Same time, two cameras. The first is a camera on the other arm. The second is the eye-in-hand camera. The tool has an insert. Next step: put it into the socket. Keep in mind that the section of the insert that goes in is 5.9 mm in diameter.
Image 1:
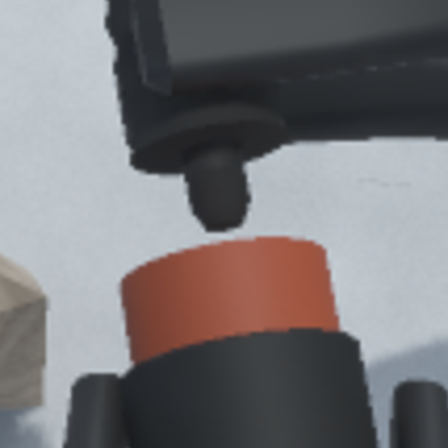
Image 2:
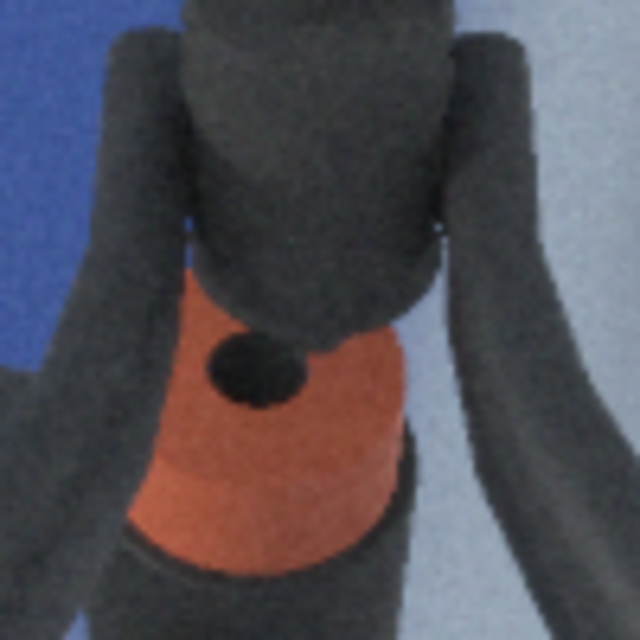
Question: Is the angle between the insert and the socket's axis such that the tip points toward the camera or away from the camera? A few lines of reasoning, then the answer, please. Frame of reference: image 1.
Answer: Tip at (224, 227)
10 mm back along its center line: (206, 128)
If it were straight, that would be at (207, 129)
The difference has a component of 1.8 px toward the camera
At about 3.58 px/mm, that's 1.8 / 3.58 = 0.5 mm
Its rear end leans asin(0.5 / 10) = 3° that way, so its tip points away from the camera
So: away

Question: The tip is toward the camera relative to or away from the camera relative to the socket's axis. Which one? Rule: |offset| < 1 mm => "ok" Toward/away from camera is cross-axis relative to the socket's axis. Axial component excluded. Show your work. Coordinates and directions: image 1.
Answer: Image 1: tip at (224, 227), socket at (222, 271)
Image 2: tip at (314, 334), socket at (257, 368)
Let g be the gap along the axis, d the offset away from image 1's camera, and s the offset to the right in image 1
s ≈ 0.9 mm
In image 1 it looks 4.1 mm out along the axis: 0.96 g - 0.27 d = 4.1
In image 2 it looks 3.4 mm across the axis (right is positive): 0.99 d - 0.15 s = 3.4
Solving: g = 5.3 mm, d = 3.6 mm
So: away
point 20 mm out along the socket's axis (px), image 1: (188, 72)
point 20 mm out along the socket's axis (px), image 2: (271, 149)
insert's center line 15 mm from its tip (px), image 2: (316, 162)
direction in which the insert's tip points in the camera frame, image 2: [-0.01, 0.73, 0.68]
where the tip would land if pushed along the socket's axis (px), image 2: (309, 389)
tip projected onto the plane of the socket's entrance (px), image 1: (234, 279)

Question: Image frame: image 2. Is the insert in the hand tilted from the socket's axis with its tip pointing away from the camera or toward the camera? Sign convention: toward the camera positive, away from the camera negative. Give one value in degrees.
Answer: 1
